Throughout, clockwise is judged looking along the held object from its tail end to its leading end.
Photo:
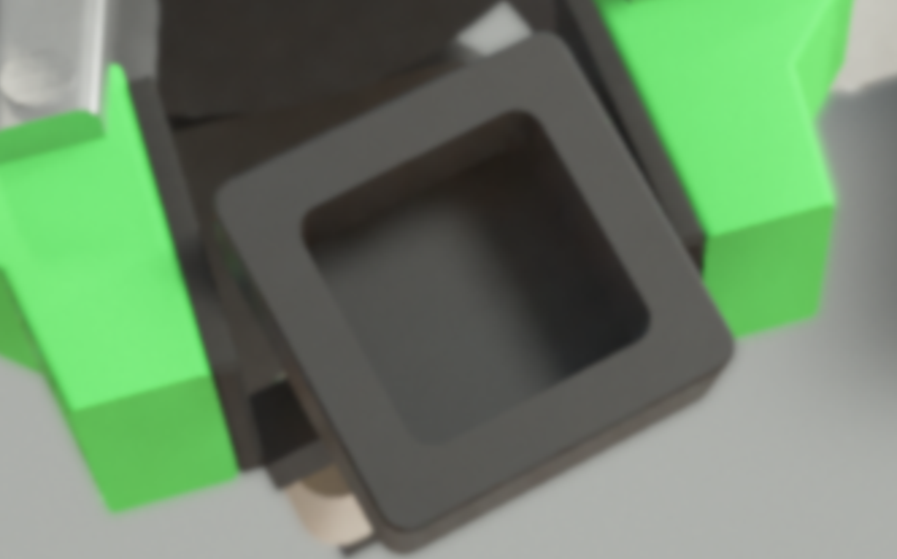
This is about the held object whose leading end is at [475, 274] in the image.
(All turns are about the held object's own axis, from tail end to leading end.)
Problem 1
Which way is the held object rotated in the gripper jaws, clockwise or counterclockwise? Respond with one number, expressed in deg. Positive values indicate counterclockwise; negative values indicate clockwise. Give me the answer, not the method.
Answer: -12
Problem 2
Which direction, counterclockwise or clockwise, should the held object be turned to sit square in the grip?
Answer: counterclockwise
